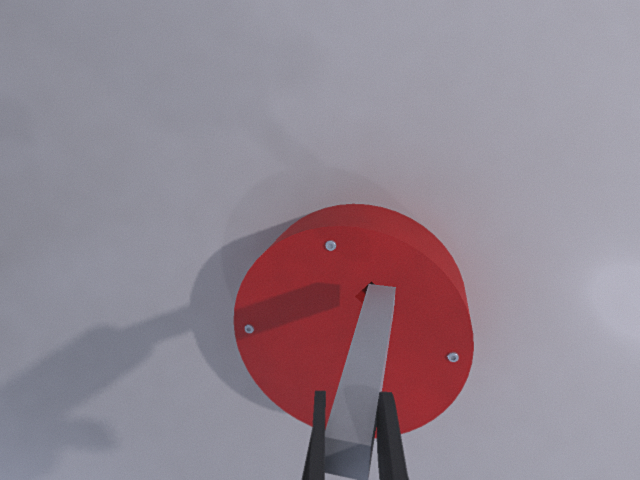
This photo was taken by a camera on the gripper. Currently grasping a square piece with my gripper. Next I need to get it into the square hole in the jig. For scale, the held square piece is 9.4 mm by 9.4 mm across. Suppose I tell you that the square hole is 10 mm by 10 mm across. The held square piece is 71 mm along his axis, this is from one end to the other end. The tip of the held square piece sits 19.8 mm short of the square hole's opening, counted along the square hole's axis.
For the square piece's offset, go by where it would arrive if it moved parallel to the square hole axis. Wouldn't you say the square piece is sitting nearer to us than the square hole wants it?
Yes
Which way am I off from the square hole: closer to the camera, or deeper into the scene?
Closer to the camera.
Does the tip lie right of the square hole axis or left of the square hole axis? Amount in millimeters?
Right, 3.4 mm
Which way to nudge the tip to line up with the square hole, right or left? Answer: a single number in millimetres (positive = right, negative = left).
-3.4
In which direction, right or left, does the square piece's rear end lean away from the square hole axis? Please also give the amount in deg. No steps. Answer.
0°
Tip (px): [381, 297]
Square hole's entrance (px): [372, 297]
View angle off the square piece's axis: 28°
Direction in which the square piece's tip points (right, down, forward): [0.22, -0.33, 0.92]
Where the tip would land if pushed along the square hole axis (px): [386, 274]
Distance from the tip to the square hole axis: 11.7 mm
